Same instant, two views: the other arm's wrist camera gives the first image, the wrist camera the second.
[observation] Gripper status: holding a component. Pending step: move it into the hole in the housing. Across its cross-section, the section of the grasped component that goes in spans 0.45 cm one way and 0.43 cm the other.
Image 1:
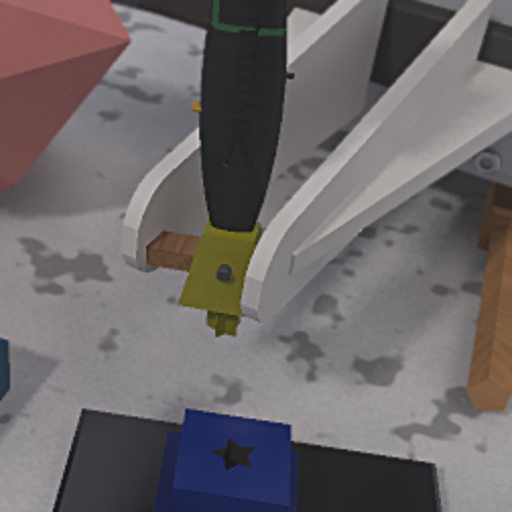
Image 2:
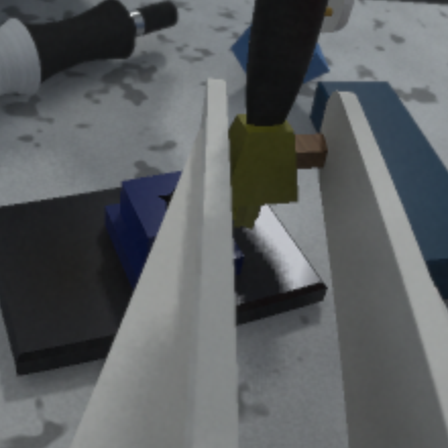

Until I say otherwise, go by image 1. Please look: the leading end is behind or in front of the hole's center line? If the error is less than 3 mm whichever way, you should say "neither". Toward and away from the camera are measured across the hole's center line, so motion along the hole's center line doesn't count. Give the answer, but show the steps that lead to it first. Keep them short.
Image 1: leading end at (223, 328), hole at (234, 454)
Image 2: leading end at (242, 220), hole at (176, 200)
Let g be the gap along the axis, d the offset away from image 1's camera, and s the offset to the right in image 1
s ≈ -4.2 mm
In image 1 it looks 15.8 mm out along the axis: 0.69 g + 0.72 d + 0.02 s = 15.8
In image 2 it looks -1.8 mm out along the axis: 0.76 g - 0.61 d - 0.25 s = -1.8
Solving: g = 7.9 mm, d = 14.5 mm
Final answer: Behind
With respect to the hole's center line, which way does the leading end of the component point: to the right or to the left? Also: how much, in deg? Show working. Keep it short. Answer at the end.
Leading end at (223, 328)
30 mm back along its center line: (239, 122)
If it were straight, that would be at (257, 121)
The difference has a component of 17.0 px to the left
At about 9.04 px/mm, that's 17.0 / 9.04 = 1.9 mm
Its rear end leans asin(1.9 / 30) = 4° that way, so its leading end points to the right
Final answer: Right, 4°
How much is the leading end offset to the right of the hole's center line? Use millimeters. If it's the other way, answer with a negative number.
-4.2
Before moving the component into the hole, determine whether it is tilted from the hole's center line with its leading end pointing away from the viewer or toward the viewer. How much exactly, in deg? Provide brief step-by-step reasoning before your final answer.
If it were straight, the component would be seen about 51° from end-on
It's seen about 49° from end-on
Its rear end leans 51 - 49 = 2° toward the viewer, so its leading end points away from the viewer
Final answer: Away, 2°
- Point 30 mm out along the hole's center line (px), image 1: (272, 257)
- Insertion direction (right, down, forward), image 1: [-0.08, 0.78, 0.62]
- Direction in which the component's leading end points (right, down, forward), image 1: [-0.02, 0.77, 0.64]
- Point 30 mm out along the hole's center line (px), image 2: (194, 30)
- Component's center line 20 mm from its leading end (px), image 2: (271, 94)
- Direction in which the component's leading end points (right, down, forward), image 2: [-0.13, 0.87, 0.47]
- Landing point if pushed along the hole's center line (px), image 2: (234, 259)
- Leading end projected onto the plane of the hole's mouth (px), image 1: (216, 372)
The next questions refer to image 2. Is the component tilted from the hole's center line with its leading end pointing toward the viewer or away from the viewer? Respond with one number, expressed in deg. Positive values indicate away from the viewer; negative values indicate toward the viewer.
-3
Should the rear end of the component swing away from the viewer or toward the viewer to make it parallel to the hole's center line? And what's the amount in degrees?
Toward, 3°
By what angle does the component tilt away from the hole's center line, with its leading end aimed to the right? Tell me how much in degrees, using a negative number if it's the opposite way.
-2
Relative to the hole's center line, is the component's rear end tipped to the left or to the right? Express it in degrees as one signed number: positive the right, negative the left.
2
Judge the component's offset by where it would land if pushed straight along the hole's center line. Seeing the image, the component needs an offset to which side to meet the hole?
The left
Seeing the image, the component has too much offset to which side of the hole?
The right
